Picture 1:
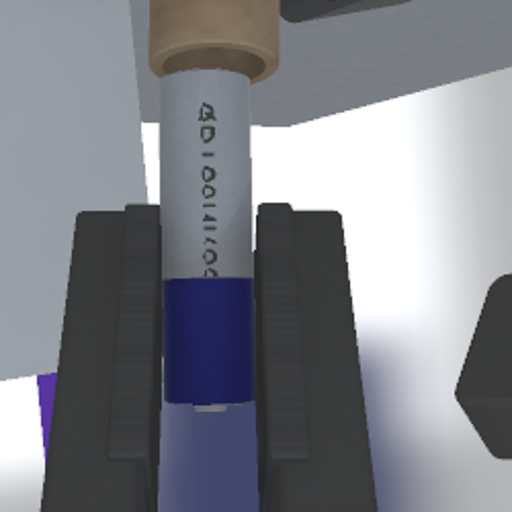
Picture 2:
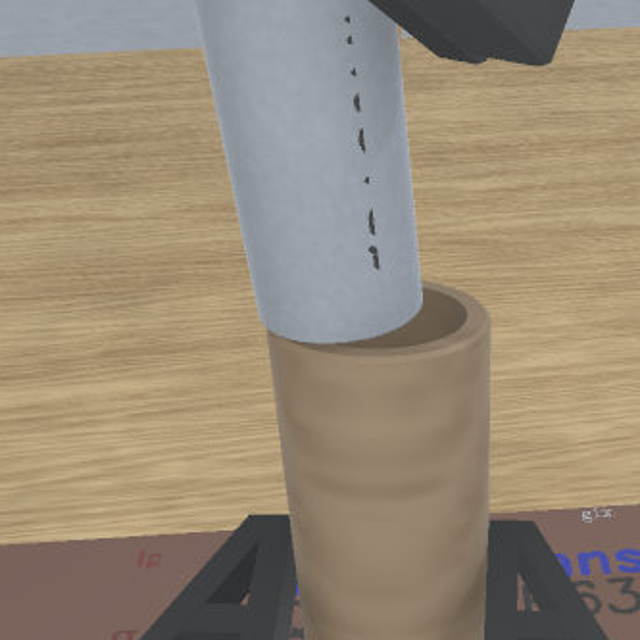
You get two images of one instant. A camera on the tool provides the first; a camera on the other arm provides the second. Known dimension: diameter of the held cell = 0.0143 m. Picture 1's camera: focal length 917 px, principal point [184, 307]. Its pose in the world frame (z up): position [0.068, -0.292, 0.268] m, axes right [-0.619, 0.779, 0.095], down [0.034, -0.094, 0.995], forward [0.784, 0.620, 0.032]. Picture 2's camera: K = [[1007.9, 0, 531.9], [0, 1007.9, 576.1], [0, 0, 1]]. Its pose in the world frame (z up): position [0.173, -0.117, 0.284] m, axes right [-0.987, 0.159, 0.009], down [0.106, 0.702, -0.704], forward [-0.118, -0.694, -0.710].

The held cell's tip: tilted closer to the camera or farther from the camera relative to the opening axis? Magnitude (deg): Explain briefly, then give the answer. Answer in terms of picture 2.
Tip at [341, 308]
20 mm back along its center line: [304, 59]
If it were straight, that would be at [322, 54]
The difference has a component of 3.5 px closer to the camera
At about 2.15 px/mm, that's 3.5 / 2.15 = 1.6 mm
Its back end leans asin(1.6 / 20) = 5° that way, so its tip points farther from the camera
=> 5° farther

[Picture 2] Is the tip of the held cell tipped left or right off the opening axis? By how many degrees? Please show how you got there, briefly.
Tip at [341, 308]
20 mm back along its center line: [304, 59]
If it were straight, that would be at [322, 54]
The difference has a component of 17.4 px left
At about 13.47 px/mm, that's 17.4 / 13.47 = 1.3 mm
Its back end leans asin(1.3 / 20) = 4° that way, so its tip points right
=> 4° right

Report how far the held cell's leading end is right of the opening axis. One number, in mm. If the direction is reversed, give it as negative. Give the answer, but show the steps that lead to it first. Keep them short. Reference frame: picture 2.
Tip at [341, 308], opening at [379, 314]
Gap along the axis ≈ 0.8 mm
Pushed straight in, it lands at [342, 317]
Its miss has a component of 36.9 px left
Scale that way ≈ 11.4 px/mm
Offset = 36.9 / 11.4 = 3.2 mm
=> -3.2
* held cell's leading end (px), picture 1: [203, 79]
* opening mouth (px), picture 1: [213, 67]
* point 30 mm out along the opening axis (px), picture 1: [213, 262]
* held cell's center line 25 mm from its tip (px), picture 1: [206, 240]
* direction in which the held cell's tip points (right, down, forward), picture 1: [-0.02, -1.00, 0.01]
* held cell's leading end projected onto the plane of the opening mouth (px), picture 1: [203, 74]

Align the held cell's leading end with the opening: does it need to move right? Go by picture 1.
yes

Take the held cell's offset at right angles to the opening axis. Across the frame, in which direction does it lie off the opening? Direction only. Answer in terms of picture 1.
left
